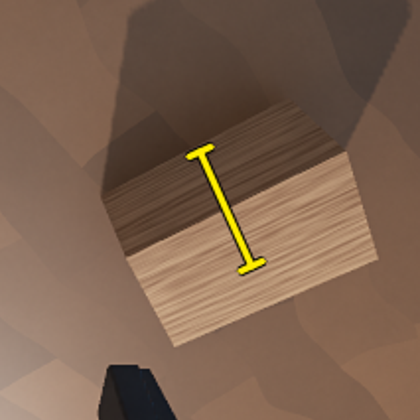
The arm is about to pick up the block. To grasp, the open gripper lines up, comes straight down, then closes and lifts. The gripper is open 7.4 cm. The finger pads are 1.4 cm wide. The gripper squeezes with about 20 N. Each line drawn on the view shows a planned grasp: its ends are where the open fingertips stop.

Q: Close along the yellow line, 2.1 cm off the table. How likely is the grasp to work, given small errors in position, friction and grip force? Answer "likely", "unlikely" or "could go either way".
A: likely
